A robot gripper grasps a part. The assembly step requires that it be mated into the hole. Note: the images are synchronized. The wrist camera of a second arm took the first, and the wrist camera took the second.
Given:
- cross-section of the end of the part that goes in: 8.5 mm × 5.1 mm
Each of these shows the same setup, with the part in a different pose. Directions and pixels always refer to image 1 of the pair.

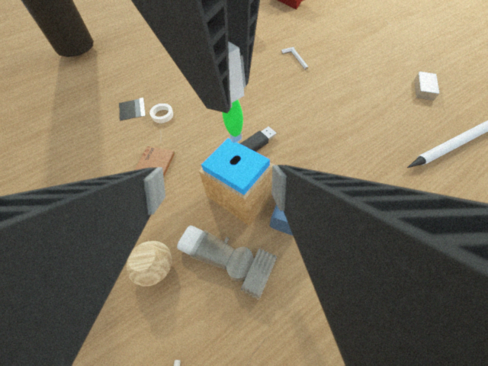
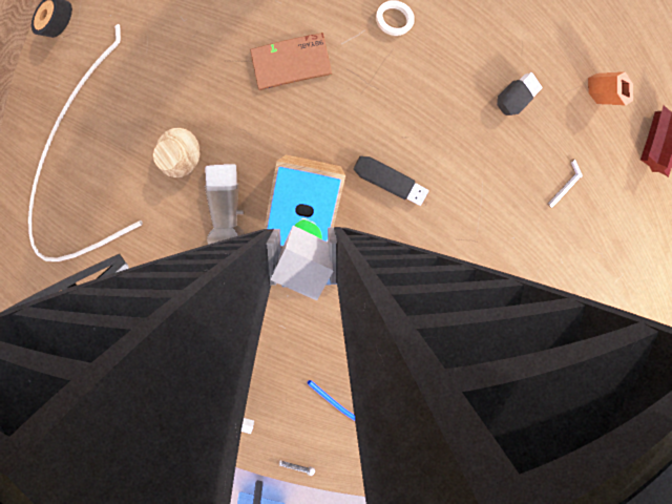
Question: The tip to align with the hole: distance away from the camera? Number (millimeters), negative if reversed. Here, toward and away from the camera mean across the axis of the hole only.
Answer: 0
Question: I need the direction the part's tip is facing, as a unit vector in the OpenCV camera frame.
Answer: [0.09, 0.55, 0.83]

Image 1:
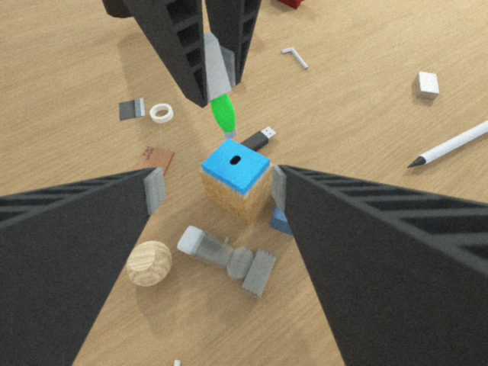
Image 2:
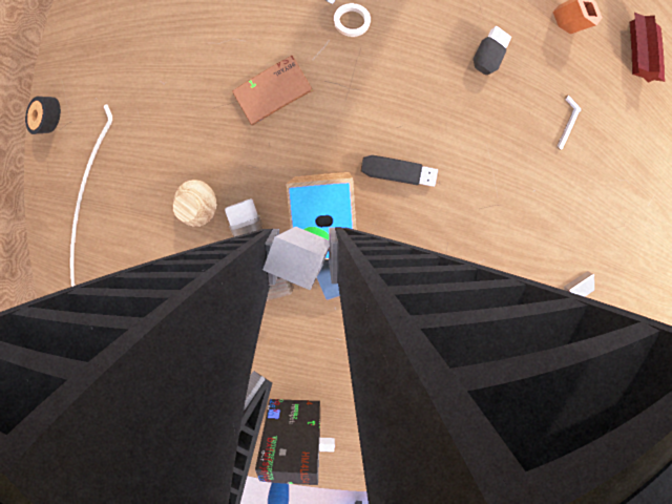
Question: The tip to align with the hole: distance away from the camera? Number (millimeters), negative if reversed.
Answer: 2
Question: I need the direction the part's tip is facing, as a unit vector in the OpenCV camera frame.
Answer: [0.19, 0.53, 0.82]

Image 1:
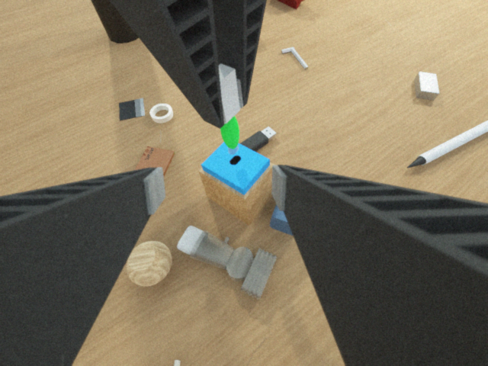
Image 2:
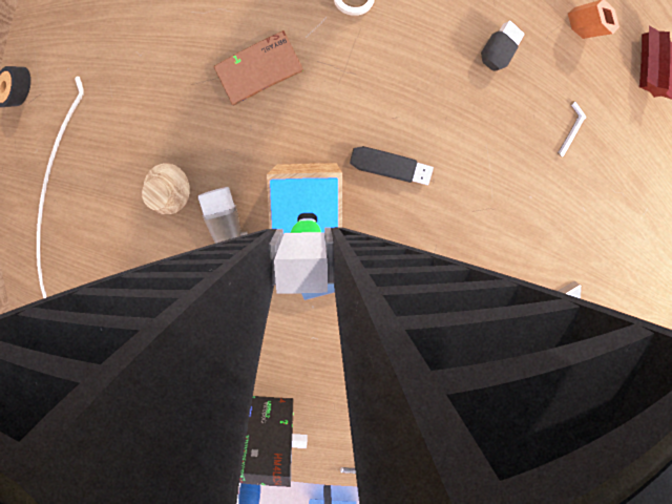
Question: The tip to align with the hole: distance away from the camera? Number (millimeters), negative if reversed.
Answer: 0
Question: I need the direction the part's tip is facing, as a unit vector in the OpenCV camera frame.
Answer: [0.09, 0.54, 0.84]

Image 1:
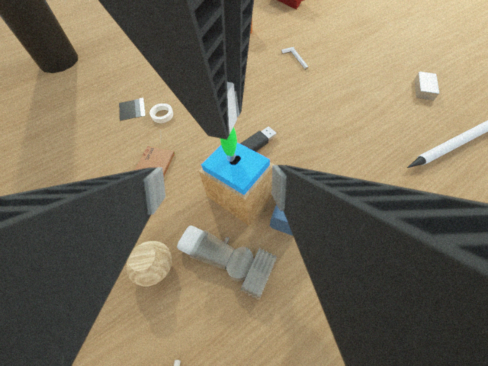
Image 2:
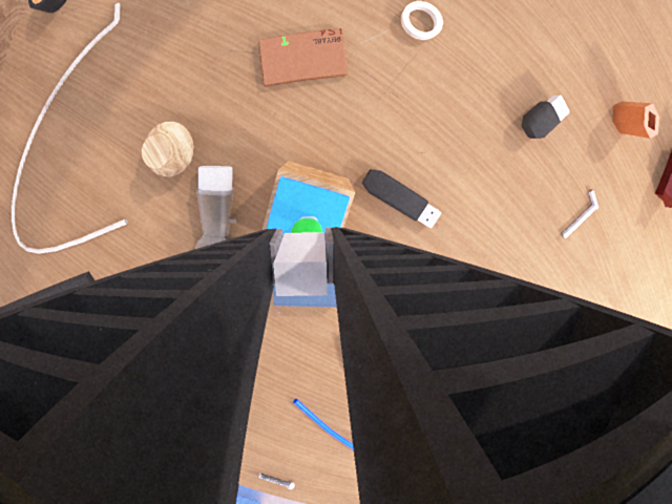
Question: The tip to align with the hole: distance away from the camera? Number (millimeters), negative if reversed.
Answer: -3
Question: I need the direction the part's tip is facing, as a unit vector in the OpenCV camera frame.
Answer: [0.05, 0.52, 0.85]

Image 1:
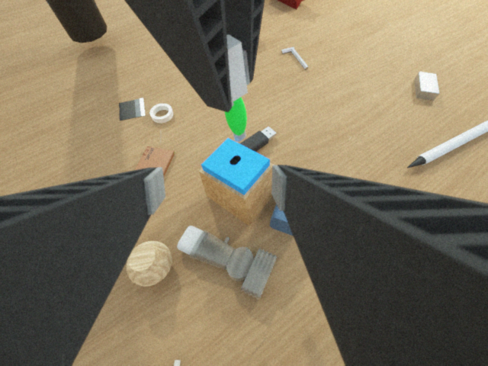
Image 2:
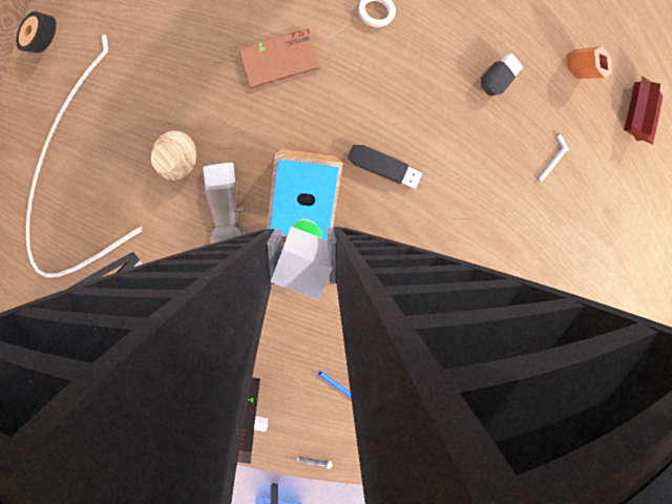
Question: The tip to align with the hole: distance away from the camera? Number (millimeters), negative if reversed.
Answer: 5
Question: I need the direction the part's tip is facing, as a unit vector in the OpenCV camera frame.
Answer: [0.12, 0.51, 0.85]
